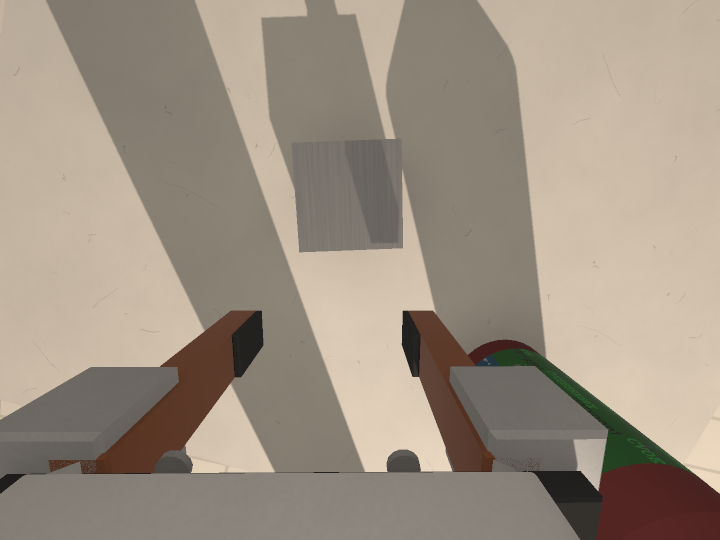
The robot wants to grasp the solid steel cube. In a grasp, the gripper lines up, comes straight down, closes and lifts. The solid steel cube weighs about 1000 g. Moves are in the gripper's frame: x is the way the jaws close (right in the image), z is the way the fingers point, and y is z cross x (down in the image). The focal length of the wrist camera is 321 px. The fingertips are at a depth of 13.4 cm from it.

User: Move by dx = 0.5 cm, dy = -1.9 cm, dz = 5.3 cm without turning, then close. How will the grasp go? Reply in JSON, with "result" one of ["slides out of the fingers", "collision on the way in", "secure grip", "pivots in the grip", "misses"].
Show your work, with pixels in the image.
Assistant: Open fingertips: (296, 263) and (398, 263)
Their height above the table: 2.5 cm
Way in: clear.
Between the pads: nothing. They close 0.2 cm to the side of it.
Answer: {"result": "misses"}

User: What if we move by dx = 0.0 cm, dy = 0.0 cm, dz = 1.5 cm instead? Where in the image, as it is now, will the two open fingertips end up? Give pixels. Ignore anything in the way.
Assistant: (272, 316) and (397, 316)

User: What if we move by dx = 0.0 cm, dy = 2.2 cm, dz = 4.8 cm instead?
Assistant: (288, 334) and (389, 334)

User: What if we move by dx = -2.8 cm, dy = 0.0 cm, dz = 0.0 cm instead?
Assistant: (195, 328) and (334, 327)

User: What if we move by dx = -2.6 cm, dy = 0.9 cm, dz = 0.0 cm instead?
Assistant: (201, 349) and (339, 349)

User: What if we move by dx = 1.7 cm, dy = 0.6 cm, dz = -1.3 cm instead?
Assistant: (299, 356) and (451, 356)

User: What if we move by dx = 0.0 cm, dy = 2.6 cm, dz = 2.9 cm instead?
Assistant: (281, 355) and (393, 355)

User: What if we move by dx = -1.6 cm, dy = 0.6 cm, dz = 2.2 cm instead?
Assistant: (242, 323) and (361, 323)

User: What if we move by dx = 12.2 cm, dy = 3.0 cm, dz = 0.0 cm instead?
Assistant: (546, 392) and (678, 392)
